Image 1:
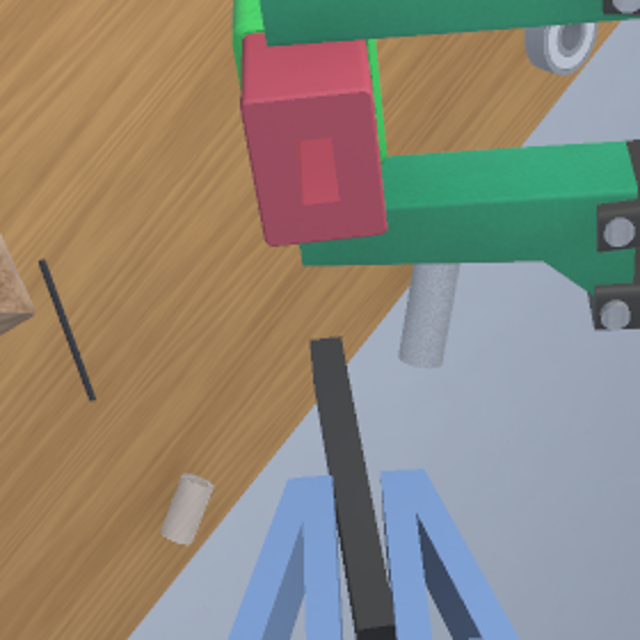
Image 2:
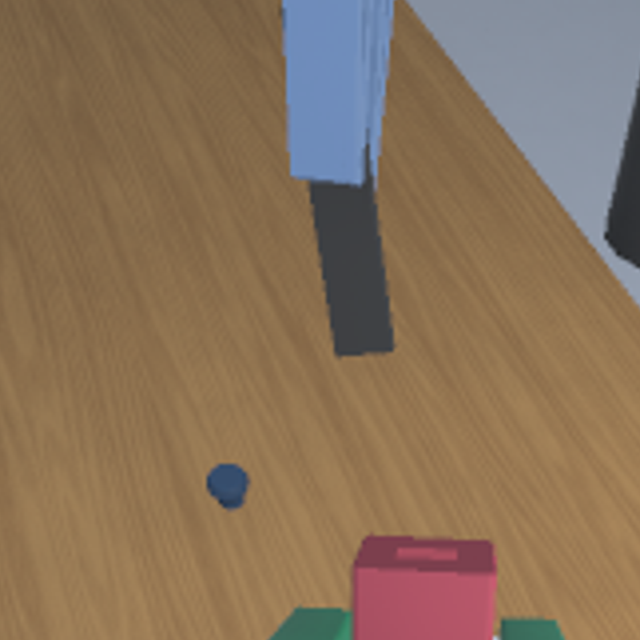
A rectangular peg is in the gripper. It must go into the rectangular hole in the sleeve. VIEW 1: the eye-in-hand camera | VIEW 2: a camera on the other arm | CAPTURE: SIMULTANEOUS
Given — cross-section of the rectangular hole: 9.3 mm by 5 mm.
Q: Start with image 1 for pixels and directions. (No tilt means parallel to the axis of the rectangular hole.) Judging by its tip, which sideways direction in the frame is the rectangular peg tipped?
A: Left
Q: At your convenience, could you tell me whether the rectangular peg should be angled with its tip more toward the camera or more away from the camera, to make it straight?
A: Away
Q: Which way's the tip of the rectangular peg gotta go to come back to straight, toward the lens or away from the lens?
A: Away
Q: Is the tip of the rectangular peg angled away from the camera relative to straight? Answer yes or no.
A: no
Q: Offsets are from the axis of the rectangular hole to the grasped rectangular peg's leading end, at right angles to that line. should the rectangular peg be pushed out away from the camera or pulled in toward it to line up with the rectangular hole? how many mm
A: pulled in toward the camera, 9.9 mm
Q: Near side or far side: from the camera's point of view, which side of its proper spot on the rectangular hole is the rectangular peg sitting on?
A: Far side
